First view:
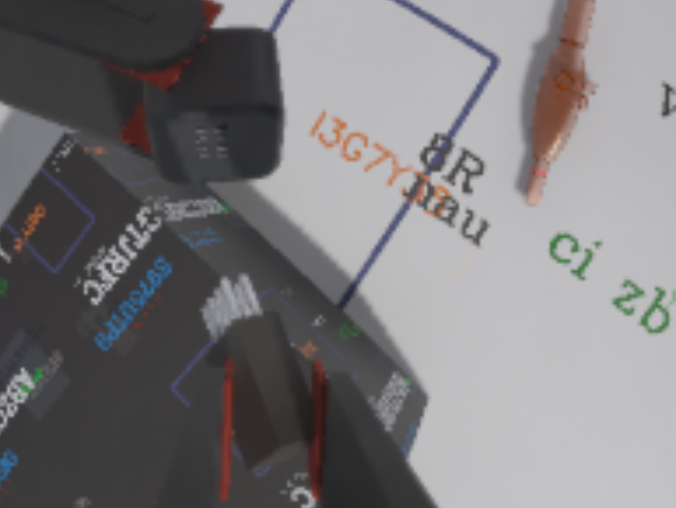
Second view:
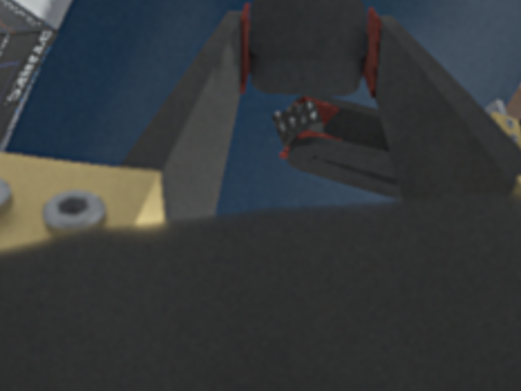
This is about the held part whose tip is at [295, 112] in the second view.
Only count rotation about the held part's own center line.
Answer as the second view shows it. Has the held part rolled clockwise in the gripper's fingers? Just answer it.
no

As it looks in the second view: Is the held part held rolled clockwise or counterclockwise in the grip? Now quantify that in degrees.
counterclockwise, 20°

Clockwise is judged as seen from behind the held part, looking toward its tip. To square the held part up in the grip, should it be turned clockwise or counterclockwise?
counterclockwise

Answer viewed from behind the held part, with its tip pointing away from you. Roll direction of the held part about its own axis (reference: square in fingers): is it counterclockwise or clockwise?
clockwise
